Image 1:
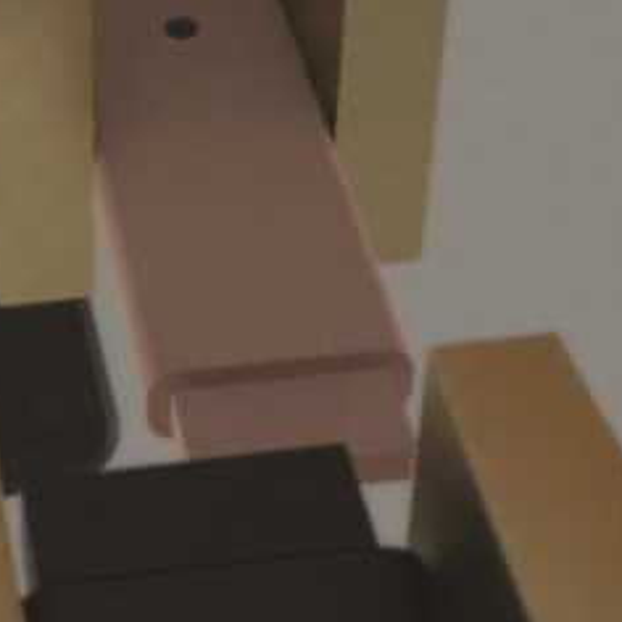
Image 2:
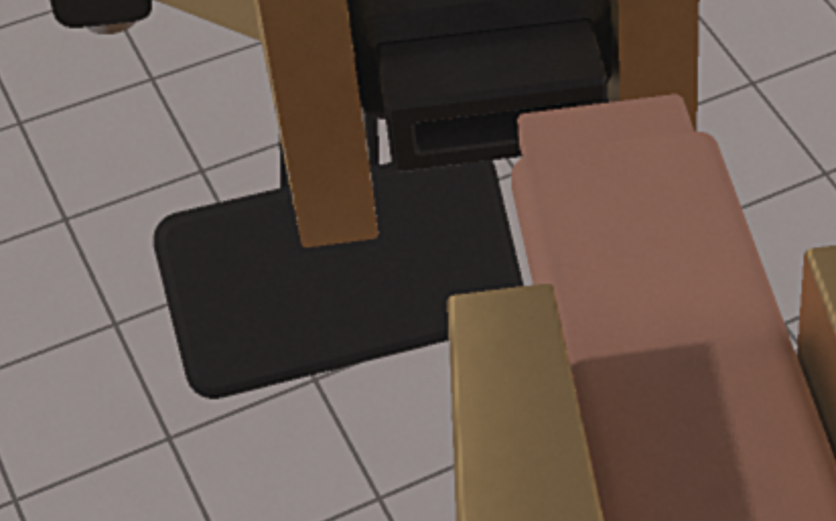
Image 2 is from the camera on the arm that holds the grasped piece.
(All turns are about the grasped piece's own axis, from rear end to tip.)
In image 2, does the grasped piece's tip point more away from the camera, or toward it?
Away

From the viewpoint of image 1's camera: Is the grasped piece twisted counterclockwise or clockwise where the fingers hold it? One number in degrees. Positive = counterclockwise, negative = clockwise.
0
